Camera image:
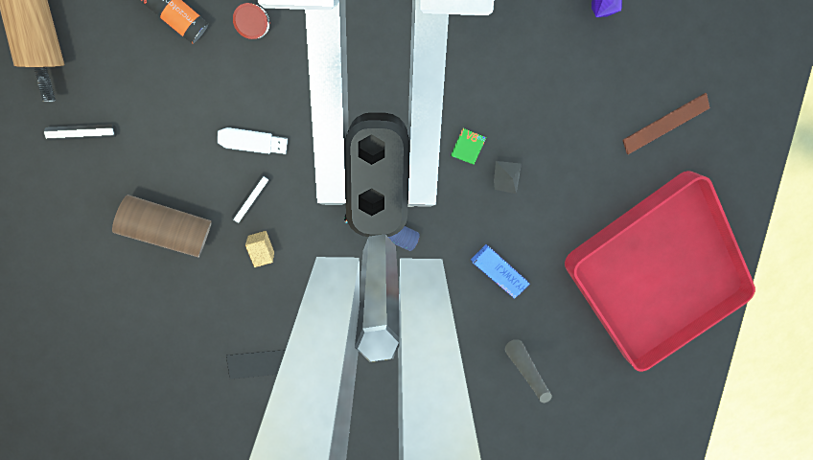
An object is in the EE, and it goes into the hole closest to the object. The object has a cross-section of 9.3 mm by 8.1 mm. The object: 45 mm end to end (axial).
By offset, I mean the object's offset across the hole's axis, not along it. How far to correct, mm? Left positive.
3.3 mm

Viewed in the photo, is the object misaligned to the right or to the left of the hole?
Right

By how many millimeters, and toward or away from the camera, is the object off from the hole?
4.6 mm away from the camera.

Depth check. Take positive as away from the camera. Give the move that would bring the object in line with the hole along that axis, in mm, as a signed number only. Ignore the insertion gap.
-4.6

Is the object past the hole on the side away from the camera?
Yes

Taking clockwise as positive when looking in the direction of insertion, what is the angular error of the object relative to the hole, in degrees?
20.2°
